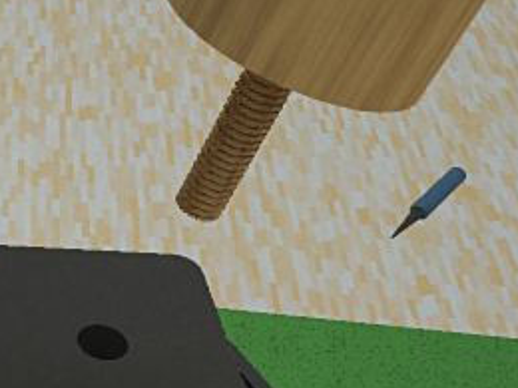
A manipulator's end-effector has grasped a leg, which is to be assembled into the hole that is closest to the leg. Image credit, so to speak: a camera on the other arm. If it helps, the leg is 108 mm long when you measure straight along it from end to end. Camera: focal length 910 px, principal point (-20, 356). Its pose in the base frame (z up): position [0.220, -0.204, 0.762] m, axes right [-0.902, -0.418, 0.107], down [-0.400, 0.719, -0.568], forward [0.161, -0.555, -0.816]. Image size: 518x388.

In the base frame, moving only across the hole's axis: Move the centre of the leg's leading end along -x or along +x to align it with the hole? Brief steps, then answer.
Move right ≈ -6.3 mm, along [-0.99, -0.11, 0.06]
Move farther from the camera ≈ -8.1 mm, along [0.09, -0.98, -0.18]
x: -6.3 × -0.99 + -8.1 × 0.09 = 5.5 mm
Answer: +x

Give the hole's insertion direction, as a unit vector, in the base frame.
[-0.08, 0.17, -0.98]

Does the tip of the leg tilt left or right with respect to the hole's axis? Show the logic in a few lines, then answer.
Tip at (196, 207)
20 mm back along its center line: (279, 59)
If it were straight, that would be at (248, 52)
The difference has a component of 32.3 px right
At about 9.61 px/mm, that's 32.3 / 9.61 = 3.4 mm
Its tail end leans asin(3.4 / 20) = 10° that way, so its tip points left
Answer: left

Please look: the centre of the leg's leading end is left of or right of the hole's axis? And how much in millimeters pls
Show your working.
Tip at (196, 207), hole at (102, 342)
Gap along the axis ≈ 18.0 mm
Pushed straight in, it lands at (160, 317)
Its miss has a component of 48.4 px right
Scale that way ≈ 7.64 px/mm
Offset = 48.4 / 7.64 = 6.3 mm
Answer: 6.3 mm right

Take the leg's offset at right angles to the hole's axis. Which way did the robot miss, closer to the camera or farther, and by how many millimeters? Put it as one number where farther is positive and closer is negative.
+8.1 mm

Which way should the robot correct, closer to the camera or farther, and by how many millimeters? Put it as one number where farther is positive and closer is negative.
-8.1 mm

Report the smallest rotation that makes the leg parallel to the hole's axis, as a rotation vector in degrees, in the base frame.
[-3, 9, 2]
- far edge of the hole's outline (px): (108, 326)
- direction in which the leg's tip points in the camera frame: [-0.28, 0.68, 0.68]
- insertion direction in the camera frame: [-0.11, 0.71, 0.69]
